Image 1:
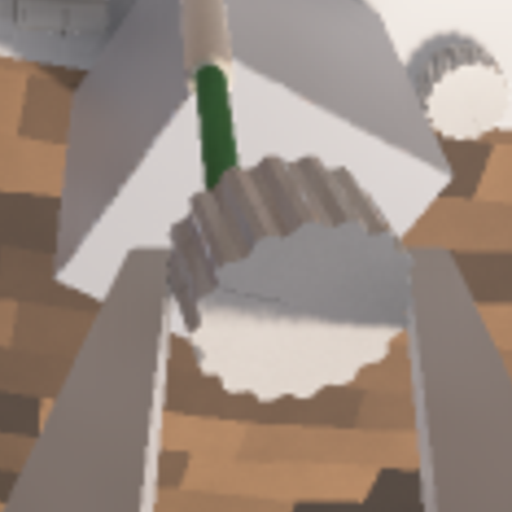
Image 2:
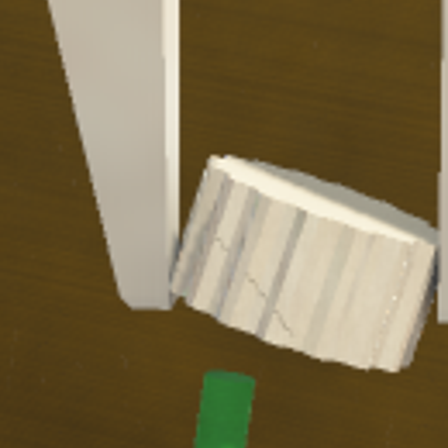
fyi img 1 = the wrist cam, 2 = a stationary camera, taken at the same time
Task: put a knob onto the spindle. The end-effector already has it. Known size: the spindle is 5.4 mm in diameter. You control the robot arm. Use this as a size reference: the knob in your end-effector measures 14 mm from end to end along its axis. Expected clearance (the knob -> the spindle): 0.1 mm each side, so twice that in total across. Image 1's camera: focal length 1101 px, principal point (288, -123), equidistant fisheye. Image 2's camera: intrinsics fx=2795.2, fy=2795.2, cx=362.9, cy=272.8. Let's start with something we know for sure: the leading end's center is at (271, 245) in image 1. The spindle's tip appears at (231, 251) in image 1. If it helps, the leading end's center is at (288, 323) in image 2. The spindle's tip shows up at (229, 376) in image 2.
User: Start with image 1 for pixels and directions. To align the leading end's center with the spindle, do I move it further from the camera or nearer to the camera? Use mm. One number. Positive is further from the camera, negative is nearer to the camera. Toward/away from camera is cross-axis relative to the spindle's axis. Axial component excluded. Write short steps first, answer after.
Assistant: Image 1: leading end at (271, 245), spindle at (231, 251)
Image 2: leading end at (288, 323), spindle at (229, 376)
Let g be the gap along the axis, d the offset away from image 1's camera, and s the offset to the right in image 1
s ≈ 5.2 mm
In image 1 it looks -0.1 mm out along the axis: 0.61 g + 0.79 d - 0.02 s = -0.1
In image 2 it looks 6.5 mm out along the axis: 0.98 g - 0.18 d - 0.01 s = 6.5
Solving: g = 5.9 mm, d = -4.5 mm
=> 4.5

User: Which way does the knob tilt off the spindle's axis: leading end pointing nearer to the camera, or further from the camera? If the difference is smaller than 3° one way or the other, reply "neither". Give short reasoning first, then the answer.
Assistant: Leading end at (271, 245)
10 mm back along its center line: (296, 294)
If it were straight, that would be at (281, 296)
The difference has a component of 1.6 px further from the camera
At about 6.36 px/mm, that's 1.6 / 6.36 = 0.3 mm
Its back end leans asin(0.3 / 10) = 2° that way, so its leading end points nearer to the camera
=> neither

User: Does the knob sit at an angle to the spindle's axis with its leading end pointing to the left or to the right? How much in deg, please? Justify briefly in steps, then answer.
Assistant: Leading end at (271, 245)
10 mm back along its center line: (296, 294)
If it were straight, that would be at (281, 296)
The difference has a component of 15.8 px to the right
At about 8.56 px/mm, that's 15.8 / 8.56 = 1.8 mm
Its back end leans asin(1.8 / 10) = 10° that way, so its leading end points to the left
=> left, 10°

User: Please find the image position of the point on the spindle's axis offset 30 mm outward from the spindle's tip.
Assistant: (252, 414)

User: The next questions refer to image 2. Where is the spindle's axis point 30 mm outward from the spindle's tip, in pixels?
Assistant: (270, 95)

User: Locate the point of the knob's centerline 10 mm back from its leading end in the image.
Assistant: (318, 235)

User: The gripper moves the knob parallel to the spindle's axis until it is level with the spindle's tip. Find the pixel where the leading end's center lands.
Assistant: (280, 376)

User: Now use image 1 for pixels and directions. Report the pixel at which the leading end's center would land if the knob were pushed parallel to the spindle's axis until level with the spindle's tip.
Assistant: (267, 218)
